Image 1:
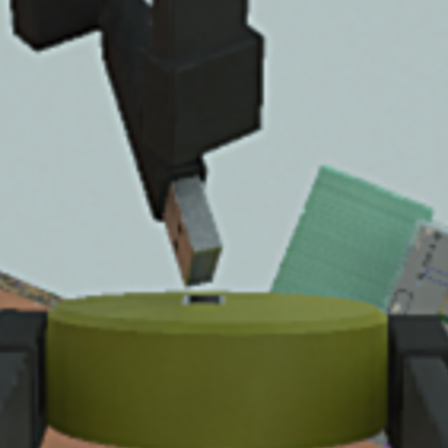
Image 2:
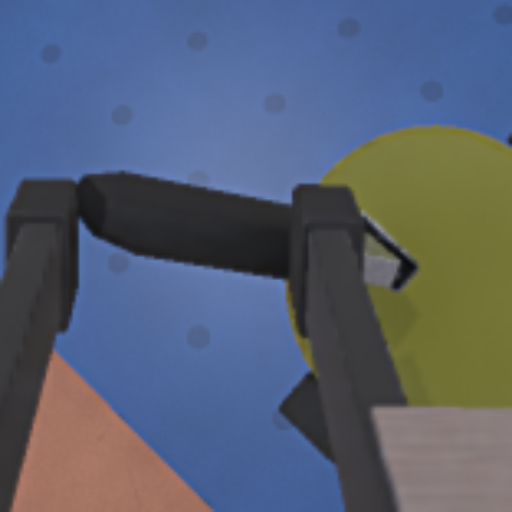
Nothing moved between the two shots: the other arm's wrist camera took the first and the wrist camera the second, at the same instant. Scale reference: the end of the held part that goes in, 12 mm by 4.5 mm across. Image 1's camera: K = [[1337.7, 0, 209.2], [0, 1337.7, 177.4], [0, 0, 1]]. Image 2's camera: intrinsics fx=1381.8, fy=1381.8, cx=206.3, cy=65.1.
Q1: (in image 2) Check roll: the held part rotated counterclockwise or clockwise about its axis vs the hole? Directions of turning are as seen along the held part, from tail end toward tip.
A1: Counterclockwise
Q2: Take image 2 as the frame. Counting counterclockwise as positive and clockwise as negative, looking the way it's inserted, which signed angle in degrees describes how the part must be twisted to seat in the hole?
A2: -12°
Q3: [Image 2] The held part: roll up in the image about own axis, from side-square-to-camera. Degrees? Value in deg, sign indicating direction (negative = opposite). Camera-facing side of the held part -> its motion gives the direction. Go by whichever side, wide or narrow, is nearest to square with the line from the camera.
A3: -20
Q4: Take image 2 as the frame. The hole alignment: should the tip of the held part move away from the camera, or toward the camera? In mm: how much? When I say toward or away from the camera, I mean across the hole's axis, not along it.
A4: Away, 1.6 mm
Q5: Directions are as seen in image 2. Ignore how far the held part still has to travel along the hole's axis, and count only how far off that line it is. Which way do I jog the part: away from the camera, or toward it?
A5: away
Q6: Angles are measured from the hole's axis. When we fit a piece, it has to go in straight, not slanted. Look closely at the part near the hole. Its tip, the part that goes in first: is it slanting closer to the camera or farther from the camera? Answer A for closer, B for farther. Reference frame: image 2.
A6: A
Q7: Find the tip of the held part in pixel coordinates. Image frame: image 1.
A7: (203, 268)
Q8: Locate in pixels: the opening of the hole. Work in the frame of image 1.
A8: (204, 299)
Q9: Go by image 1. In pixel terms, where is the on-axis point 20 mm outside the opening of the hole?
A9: (205, 162)
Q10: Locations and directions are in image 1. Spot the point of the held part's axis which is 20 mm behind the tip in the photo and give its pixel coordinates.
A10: (165, 152)
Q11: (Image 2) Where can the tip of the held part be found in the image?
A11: (376, 257)
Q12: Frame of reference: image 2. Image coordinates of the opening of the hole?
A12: (379, 251)
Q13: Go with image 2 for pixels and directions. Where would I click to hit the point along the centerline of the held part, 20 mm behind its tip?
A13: (265, 237)
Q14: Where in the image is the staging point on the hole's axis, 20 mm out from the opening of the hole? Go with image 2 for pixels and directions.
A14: (329, 238)
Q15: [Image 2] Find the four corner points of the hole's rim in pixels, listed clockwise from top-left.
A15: (361, 213), (417, 266), (397, 291), (341, 237)
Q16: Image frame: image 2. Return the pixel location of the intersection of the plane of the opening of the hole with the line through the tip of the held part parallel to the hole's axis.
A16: (387, 260)
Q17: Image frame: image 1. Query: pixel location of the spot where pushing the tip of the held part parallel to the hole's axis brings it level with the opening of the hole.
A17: (203, 300)
